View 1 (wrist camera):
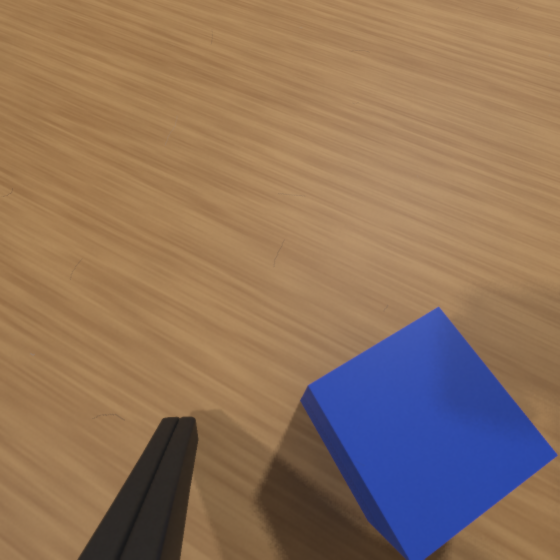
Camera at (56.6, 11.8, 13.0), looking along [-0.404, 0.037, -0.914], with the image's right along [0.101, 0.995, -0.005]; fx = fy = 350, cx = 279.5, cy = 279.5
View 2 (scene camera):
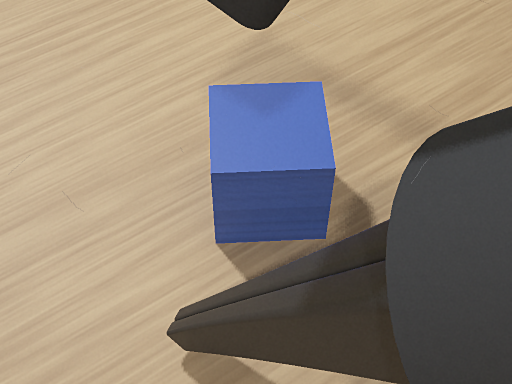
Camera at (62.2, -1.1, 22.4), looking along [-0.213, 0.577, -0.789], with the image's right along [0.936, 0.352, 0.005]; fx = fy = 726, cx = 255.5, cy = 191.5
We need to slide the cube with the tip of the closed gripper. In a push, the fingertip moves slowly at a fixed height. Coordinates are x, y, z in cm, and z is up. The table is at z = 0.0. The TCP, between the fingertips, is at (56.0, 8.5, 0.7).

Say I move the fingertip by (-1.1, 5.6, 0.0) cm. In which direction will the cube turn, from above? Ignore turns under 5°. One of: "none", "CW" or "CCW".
CW

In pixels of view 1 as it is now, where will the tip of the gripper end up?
(344, 372)

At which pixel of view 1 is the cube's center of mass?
(400, 422)

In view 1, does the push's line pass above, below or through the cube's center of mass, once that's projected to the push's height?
Above it

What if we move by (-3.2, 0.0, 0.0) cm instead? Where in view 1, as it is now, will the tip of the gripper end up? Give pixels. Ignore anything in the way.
(182, 330)
